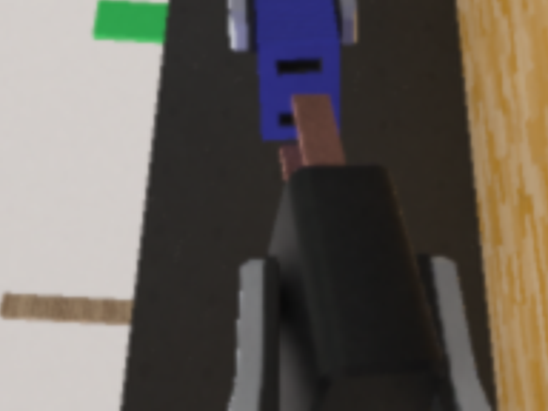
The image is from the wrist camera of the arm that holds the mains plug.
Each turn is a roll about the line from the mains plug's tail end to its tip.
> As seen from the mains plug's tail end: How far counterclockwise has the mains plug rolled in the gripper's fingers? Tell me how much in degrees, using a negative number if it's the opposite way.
-10.8
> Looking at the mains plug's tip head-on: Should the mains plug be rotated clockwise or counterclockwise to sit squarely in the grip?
Clockwise
